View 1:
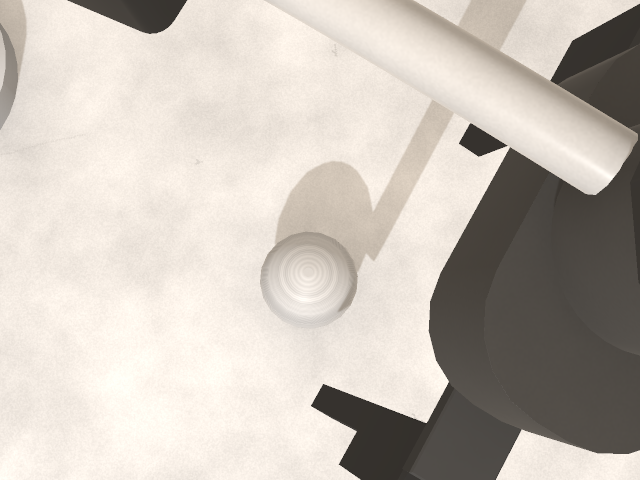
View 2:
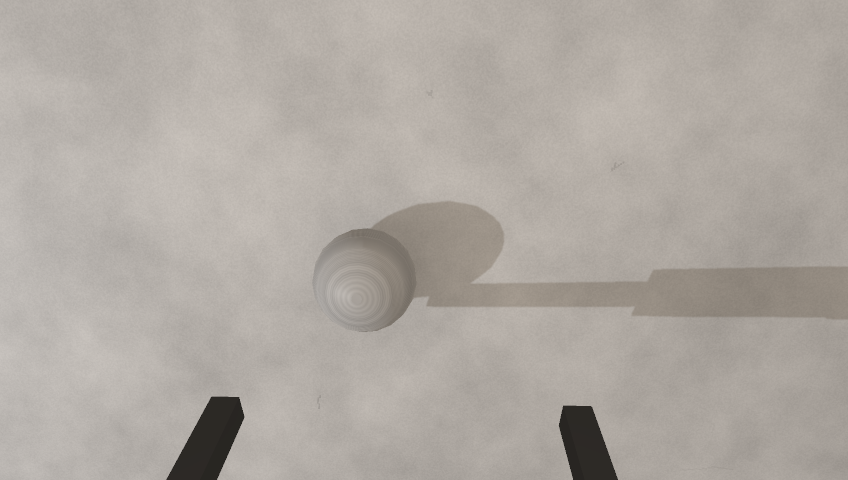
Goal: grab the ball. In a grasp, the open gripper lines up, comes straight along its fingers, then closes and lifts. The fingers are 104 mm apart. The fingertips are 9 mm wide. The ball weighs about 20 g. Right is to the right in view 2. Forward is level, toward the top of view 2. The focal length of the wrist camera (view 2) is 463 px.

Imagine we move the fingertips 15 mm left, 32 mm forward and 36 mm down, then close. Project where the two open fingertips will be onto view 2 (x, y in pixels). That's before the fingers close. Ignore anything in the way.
(233, 277) and (501, 283)

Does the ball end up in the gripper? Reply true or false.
true

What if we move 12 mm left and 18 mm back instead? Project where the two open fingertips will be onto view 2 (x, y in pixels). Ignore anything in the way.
(214, 452) and (521, 461)

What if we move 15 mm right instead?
(288, 406) and (607, 415)

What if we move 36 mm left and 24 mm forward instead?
(122, 338) and (449, 345)

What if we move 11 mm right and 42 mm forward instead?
(265, 286) and (608, 293)

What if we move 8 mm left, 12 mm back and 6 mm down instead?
(231, 425) and (530, 433)
